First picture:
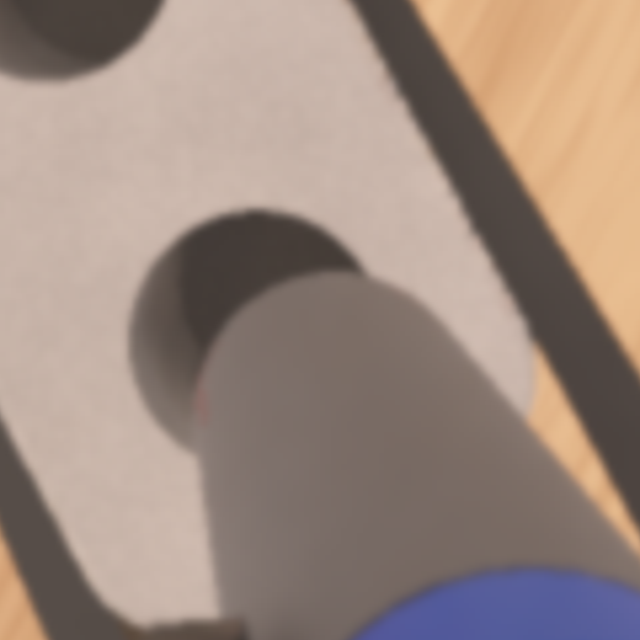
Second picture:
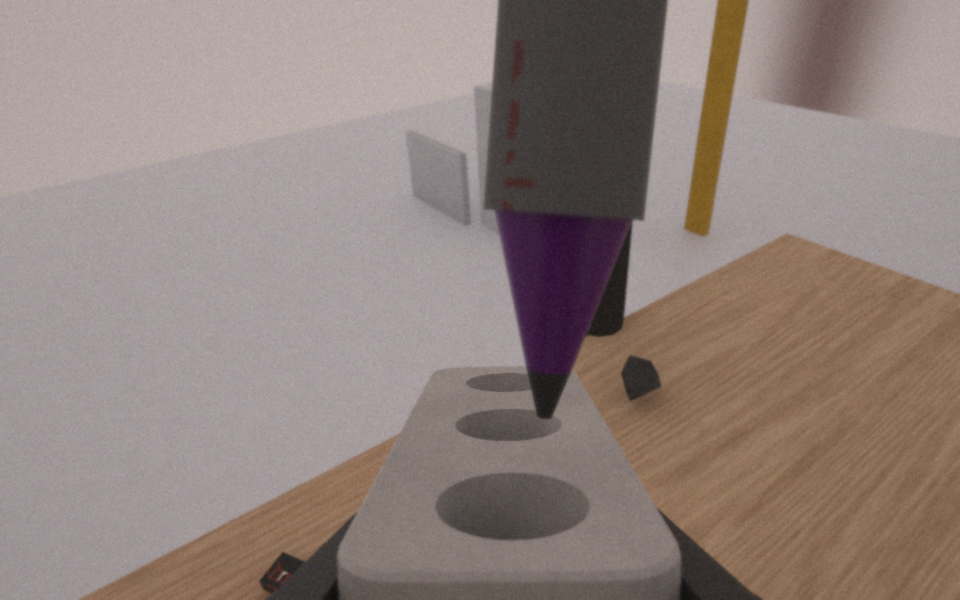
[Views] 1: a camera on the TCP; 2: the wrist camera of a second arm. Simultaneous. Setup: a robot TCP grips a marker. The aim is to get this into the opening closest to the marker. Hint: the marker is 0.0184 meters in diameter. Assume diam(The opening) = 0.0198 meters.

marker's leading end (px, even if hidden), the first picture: (313, 367)
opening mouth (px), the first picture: (256, 339)
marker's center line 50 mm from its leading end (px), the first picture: (364, 482)
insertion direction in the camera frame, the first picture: [0.01, 0.13, 0.99]
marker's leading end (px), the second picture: (544, 416)
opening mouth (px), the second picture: (512, 502)
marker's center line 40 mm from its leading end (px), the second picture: (574, 76)
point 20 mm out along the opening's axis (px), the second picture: (508, 348)
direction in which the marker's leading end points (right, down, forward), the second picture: [-0.07, 0.99, 0.14]
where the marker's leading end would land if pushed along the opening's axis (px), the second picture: (546, 511)
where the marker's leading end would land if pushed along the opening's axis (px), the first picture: (321, 346)

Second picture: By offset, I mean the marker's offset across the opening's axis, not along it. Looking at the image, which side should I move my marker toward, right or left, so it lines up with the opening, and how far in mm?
Left, 4.2 mm

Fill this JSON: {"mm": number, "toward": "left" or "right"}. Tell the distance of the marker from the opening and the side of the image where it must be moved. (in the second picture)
{"mm": 4.2, "toward": "left"}

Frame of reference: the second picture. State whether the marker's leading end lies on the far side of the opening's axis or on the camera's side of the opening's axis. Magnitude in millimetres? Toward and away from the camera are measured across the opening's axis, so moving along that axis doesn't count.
camera's side, 2.7 mm

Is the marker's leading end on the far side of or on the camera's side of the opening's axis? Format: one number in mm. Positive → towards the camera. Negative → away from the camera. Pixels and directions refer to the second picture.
2.7

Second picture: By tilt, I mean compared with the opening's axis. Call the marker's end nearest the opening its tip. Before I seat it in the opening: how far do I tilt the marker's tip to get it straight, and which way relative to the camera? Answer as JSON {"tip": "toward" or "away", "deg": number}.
{"tip": "toward", "deg": 3}

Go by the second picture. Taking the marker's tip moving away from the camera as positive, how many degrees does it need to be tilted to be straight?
-3°

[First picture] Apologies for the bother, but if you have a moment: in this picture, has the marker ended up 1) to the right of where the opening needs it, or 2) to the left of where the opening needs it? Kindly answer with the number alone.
1
